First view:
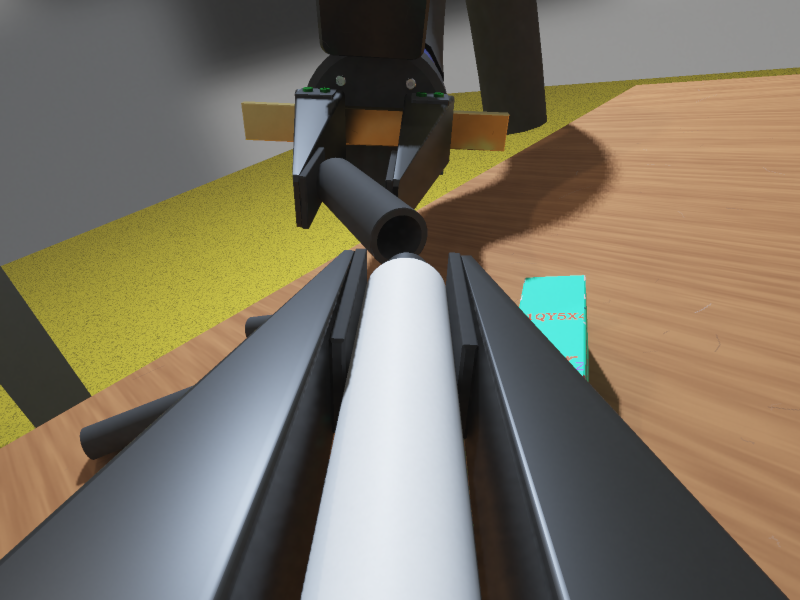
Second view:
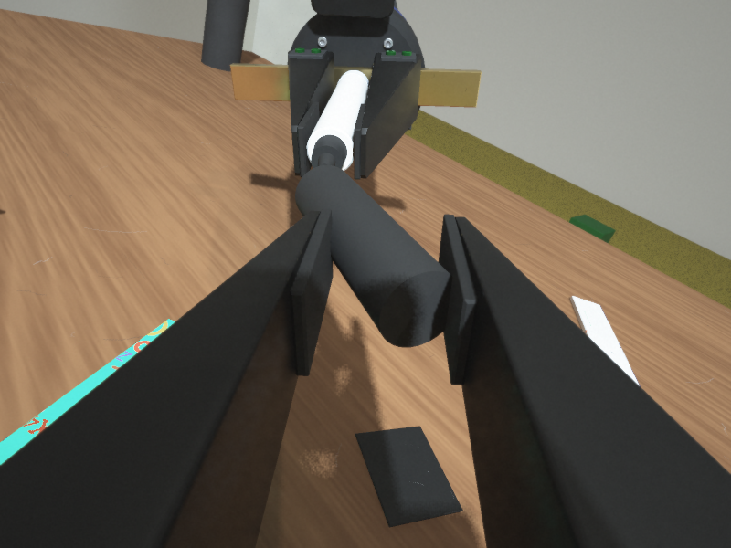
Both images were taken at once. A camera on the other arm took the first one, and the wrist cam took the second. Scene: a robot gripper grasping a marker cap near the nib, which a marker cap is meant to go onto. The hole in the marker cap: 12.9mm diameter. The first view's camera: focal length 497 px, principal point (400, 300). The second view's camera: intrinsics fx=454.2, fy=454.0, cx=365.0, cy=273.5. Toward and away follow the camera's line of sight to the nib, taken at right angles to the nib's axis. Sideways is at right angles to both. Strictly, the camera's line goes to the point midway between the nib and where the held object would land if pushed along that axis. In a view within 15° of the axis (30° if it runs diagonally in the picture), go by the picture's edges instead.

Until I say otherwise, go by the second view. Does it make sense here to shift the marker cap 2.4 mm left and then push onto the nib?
No. Swing the marker cap's back end 23° left and 10° away from the camera, pivoting on its leading end. Then make that move, and guide it straight on.
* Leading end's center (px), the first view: (399, 238)
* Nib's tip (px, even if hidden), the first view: (407, 262)
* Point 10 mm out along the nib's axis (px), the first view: (408, 246)
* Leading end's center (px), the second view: (324, 194)
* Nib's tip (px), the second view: (324, 168)
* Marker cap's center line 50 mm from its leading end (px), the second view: (403, 289)
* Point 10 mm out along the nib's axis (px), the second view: (319, 181)
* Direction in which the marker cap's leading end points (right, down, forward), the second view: [-0.38, -0.51, 0.78]
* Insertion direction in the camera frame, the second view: [0.06, -0.55, 0.83]
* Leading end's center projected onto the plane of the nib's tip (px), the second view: (331, 171)
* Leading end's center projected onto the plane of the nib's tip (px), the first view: (397, 264)
